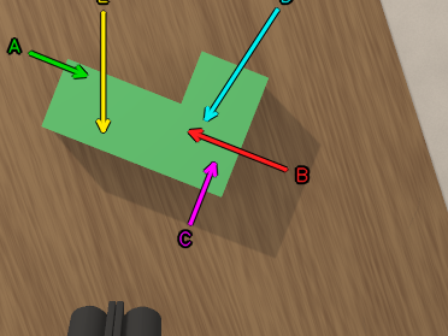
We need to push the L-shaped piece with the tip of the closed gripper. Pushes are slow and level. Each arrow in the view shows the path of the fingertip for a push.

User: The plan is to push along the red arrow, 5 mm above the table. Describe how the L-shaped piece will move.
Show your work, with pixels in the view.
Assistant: The push goes from [285, 169] to [190, 131].
In the view, it goes mostly left.
The center of mass is at [163, 121].
The push's line passes through the center of mass.
Pushing left, through the center of mass, slides it with almost no turn.
Answer: It slides along with almost no turn.
